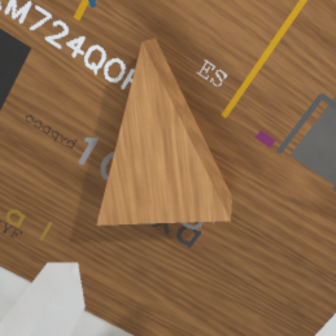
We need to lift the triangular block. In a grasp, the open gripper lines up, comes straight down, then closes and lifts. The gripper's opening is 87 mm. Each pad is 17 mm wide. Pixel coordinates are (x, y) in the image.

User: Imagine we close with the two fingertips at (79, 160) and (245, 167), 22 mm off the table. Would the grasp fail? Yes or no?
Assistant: No
